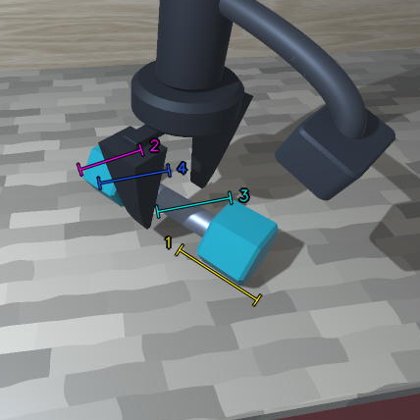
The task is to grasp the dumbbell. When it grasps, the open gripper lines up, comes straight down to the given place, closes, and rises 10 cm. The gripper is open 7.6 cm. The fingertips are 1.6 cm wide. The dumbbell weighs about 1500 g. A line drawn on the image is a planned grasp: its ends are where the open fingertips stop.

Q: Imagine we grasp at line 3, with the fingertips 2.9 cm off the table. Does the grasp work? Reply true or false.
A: false
